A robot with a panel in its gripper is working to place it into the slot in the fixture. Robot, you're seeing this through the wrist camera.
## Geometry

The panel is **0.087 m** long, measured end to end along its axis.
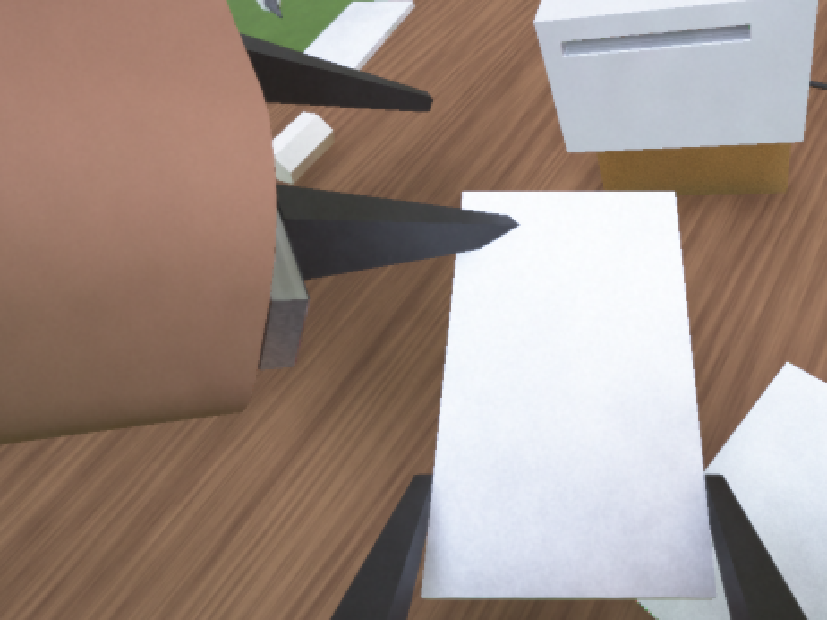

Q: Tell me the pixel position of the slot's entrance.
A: (652, 41)
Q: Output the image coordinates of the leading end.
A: (568, 195)
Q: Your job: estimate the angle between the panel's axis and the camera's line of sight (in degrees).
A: 53
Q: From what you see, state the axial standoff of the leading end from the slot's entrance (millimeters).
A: 50
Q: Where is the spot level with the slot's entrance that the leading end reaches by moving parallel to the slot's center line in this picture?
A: (596, 73)
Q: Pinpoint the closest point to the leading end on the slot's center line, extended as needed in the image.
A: (635, 166)
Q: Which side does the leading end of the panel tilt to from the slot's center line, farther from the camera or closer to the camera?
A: closer
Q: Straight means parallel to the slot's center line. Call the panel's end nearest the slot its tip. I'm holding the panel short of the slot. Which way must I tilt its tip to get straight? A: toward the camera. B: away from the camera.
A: B
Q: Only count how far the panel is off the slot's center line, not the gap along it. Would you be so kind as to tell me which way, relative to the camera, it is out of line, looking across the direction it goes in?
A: Away from the camera
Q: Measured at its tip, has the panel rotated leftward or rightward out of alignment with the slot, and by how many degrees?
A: Leftward, 10°
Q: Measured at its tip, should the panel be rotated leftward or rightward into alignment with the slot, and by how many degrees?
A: Rightward, 10°
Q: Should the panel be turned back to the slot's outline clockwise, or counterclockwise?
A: counterclockwise
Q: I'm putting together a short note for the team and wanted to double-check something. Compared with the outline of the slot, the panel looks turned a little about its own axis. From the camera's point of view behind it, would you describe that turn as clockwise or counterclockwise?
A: Clockwise
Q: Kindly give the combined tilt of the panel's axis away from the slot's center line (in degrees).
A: 12
